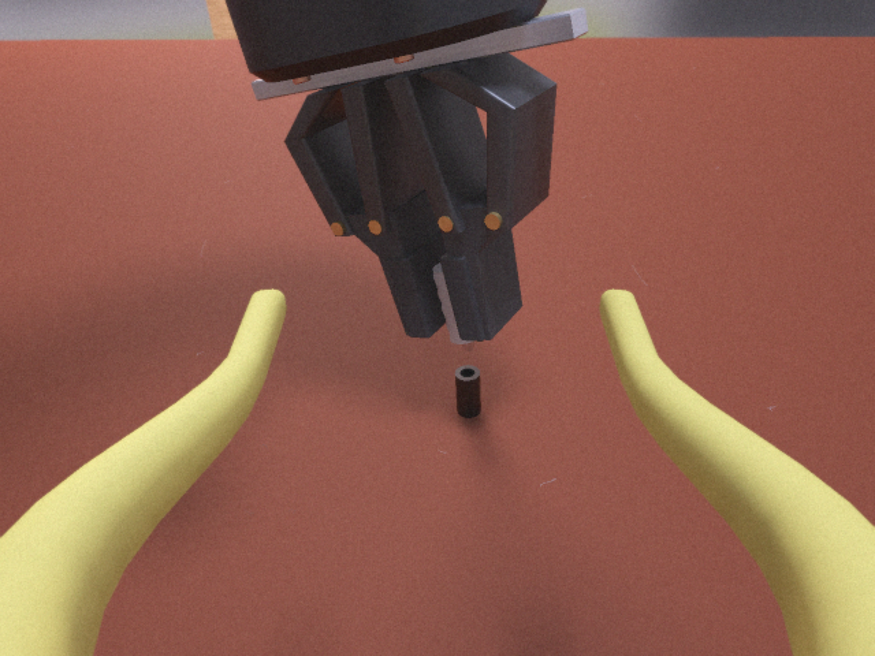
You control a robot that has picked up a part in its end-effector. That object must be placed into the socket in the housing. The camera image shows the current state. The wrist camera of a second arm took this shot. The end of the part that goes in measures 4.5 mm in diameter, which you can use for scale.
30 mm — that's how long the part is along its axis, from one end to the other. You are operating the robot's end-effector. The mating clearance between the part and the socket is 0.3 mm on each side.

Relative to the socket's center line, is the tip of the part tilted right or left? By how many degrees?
Unclear from this view: probably between 1° left and 30° right. A closer look or another angle would help.
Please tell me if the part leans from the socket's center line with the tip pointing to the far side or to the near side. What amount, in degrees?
Hard to tell from this view: somewhere between 36° to the near side and 4° to the near side. I'd look again from closer, or from another side.
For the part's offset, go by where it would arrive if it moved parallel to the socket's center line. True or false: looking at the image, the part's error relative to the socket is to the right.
True
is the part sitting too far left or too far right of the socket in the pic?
too far right
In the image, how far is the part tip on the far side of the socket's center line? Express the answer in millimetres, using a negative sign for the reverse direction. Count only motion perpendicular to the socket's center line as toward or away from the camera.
-3.5
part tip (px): [470, 349]
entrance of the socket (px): [467, 372]
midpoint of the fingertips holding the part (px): [464, 320]
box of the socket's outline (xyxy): [460, 368, 474, 377]
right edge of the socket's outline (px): [474, 372]
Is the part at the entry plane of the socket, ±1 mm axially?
no
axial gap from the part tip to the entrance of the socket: 12.1 mm
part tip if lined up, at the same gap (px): [466, 343]
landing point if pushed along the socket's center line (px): [471, 378]
